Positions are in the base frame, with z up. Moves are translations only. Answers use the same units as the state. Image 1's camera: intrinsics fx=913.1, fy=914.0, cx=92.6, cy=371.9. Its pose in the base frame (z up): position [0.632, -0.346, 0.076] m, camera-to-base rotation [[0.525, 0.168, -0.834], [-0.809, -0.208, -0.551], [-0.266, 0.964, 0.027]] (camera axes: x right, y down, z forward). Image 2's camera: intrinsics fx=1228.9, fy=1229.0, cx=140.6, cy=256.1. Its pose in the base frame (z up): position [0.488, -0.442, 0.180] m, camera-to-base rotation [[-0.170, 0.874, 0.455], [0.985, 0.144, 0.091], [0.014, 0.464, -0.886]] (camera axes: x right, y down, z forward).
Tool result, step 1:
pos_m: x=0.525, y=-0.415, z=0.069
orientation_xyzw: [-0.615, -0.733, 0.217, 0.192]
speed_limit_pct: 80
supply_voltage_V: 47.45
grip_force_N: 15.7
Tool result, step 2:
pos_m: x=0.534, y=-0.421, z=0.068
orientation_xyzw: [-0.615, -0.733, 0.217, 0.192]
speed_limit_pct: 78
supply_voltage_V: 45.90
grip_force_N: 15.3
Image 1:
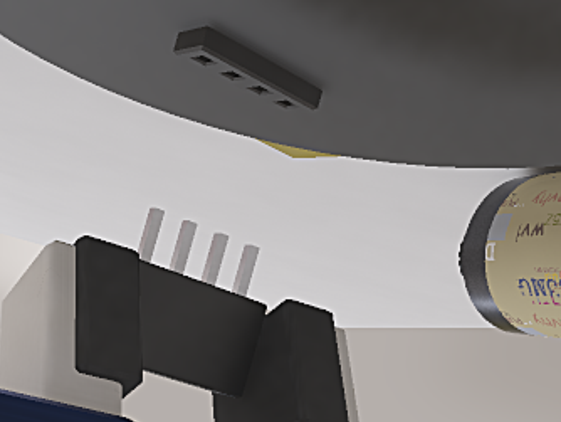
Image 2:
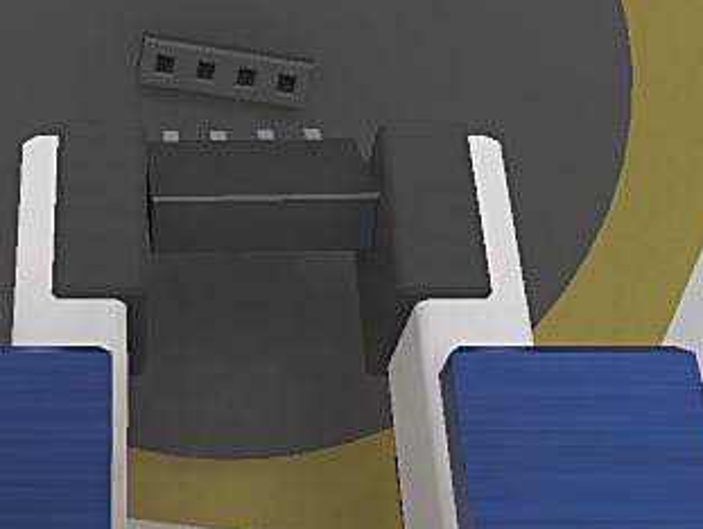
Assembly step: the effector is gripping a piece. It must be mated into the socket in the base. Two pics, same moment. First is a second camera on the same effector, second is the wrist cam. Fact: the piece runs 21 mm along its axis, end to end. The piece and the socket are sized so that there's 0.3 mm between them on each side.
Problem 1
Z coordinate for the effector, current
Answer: 0.068
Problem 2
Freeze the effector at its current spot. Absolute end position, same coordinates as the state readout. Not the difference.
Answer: x=0.534, y=-0.421, z=0.068
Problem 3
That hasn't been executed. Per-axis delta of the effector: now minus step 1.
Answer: x=0.009, y=-0.006, z=-0.001
